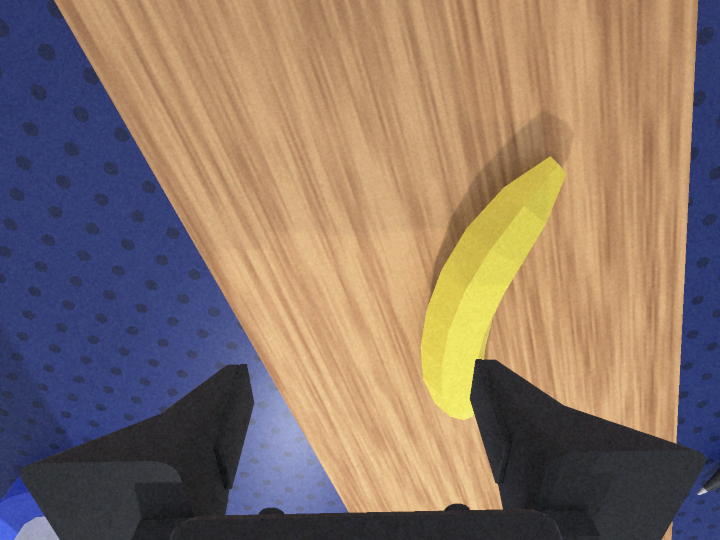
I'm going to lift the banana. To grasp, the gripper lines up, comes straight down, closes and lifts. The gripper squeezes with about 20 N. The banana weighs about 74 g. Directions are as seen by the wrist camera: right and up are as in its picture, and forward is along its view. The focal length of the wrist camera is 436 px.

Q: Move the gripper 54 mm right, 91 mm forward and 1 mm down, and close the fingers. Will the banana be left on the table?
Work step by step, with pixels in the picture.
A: Open fingertips: (403, 337) and (533, 334)
Their height above the table: 10 mm
Way in: clear.
The fingers overlap it by 18 mm from their tips.
Width at the pads: 32 mm
Once gripped, the pads press on it head-on.
Weight: about 74 g
Center of mass: (471, 313), 18 mm horizontally from the middle of where it's gripped
The pads can hold that.
Answer: No.

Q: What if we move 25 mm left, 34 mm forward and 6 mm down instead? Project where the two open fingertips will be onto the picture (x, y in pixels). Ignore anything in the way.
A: (206, 375) and (381, 371)

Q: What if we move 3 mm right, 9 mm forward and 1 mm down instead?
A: (267, 380) and (474, 375)
